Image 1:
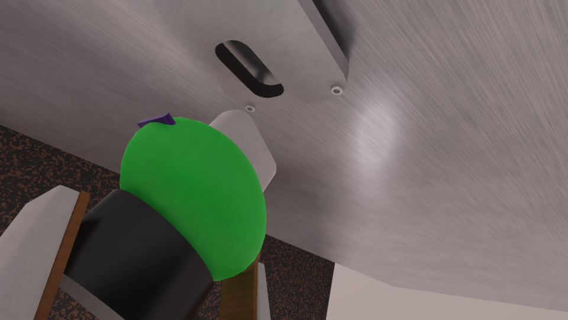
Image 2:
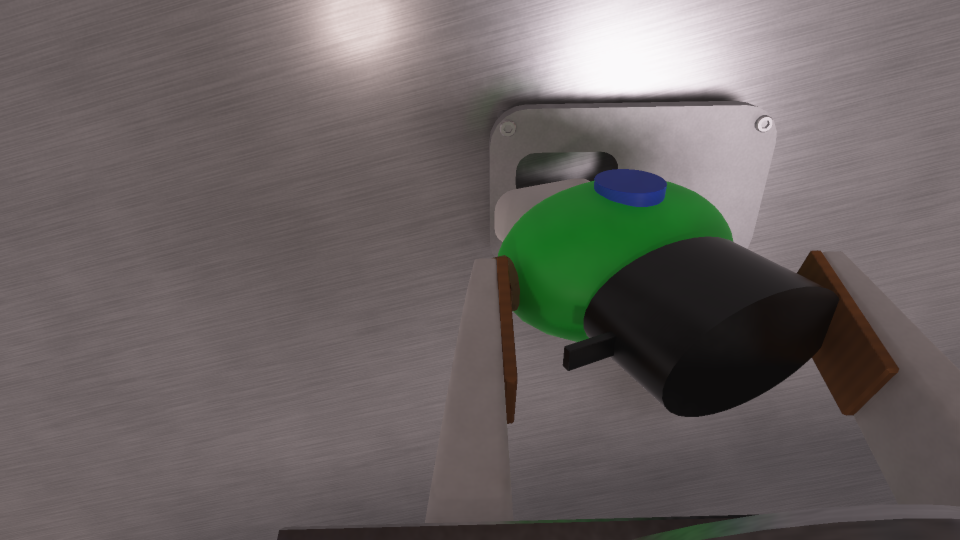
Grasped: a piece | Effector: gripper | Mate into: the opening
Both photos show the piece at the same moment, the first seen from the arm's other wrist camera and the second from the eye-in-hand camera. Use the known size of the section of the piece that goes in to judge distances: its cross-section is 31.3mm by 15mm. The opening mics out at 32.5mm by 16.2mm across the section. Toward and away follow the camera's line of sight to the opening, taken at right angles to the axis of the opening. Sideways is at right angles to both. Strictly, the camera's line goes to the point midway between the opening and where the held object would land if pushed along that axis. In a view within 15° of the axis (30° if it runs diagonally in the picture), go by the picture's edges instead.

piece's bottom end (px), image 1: [249, 143]
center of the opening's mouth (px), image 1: [251, 72]
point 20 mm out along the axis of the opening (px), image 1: [236, 114]
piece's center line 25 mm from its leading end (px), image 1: [213, 187]
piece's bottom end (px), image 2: [542, 208]
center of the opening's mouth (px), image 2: [566, 177]
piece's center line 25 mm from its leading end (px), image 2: [598, 245]
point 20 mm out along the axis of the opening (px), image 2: [578, 199]
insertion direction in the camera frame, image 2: [-0.02, -0.47, 0.88]
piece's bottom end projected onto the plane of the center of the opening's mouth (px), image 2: [532, 178]
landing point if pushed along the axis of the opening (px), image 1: [267, 89]

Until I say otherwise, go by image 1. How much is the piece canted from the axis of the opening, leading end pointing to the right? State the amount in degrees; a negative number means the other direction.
17

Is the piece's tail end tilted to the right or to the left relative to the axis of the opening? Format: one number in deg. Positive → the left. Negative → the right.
17

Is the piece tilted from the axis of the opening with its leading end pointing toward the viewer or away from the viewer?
away

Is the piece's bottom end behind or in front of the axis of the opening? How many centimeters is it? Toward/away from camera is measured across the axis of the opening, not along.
0.7 cm behind

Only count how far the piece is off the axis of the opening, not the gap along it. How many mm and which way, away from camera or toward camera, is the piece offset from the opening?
7 mm away from the camera.
